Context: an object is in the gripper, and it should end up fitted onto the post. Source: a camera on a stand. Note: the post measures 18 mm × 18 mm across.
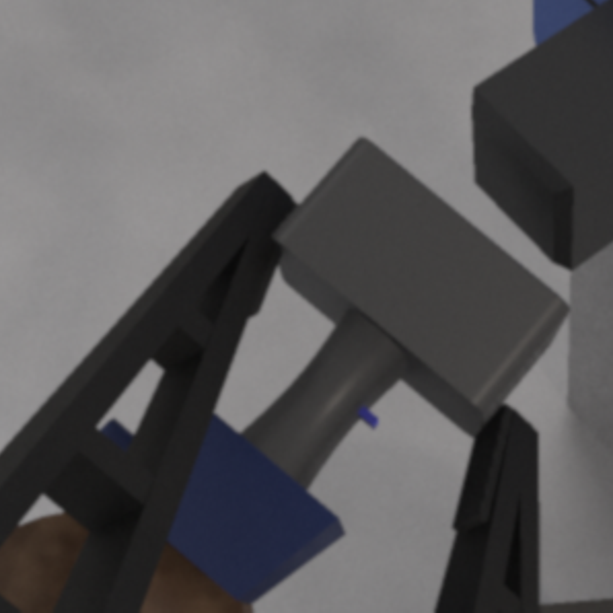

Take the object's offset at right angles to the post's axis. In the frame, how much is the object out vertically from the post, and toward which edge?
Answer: 2 mm, toward the bottom edge
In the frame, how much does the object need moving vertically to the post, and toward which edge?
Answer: 2 mm, toward the top edge
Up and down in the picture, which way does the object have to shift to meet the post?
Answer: Up
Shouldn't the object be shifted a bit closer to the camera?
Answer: No
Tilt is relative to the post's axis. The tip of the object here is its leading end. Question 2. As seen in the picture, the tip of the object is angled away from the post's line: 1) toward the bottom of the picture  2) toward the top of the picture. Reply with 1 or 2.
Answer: 2
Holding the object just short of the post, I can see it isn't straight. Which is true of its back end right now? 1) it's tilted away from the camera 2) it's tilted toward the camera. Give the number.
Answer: 1
